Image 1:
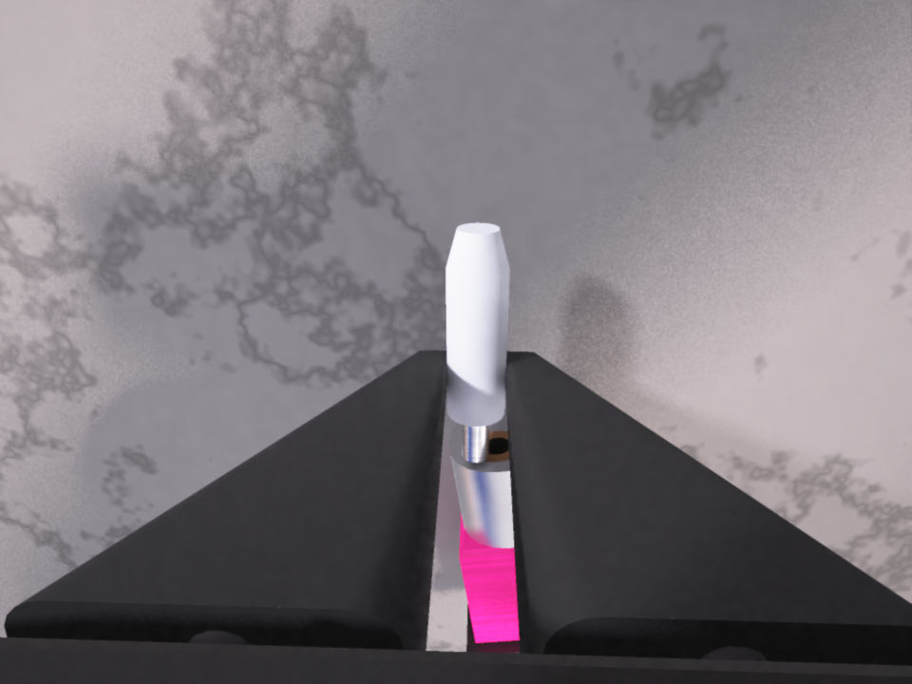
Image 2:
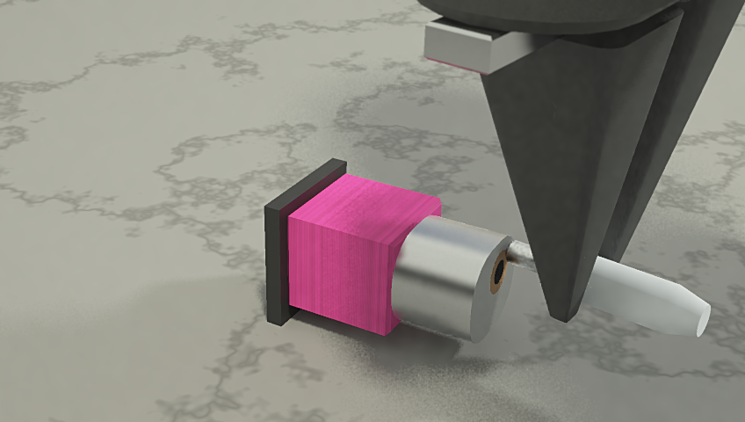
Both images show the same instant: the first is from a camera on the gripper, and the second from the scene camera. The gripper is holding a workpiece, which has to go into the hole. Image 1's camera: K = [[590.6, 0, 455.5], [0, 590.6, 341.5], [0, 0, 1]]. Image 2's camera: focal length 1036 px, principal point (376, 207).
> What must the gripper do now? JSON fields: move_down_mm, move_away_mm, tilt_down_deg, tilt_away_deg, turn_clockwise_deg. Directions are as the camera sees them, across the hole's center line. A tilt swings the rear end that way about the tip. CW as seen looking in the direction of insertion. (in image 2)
{"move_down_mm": 5.5, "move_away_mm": -1.8, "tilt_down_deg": -4, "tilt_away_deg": 7, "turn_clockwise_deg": 0}
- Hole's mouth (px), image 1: (497, 446)
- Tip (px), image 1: (475, 457)
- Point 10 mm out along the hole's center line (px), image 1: (491, 404)
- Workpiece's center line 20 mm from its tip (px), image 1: (476, 369)
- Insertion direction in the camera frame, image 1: [0.15, 0.89, 0.42]
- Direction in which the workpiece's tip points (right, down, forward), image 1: [0.00, 0.90, 0.43]
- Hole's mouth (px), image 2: (499, 272)
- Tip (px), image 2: (509, 250)
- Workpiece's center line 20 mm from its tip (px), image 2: (587, 278)
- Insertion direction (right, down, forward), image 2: [-0.88, -0.24, 0.41]
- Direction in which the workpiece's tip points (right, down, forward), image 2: [-0.80, -0.29, 0.52]
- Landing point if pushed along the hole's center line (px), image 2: (507, 249)
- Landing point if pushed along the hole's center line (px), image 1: (475, 459)
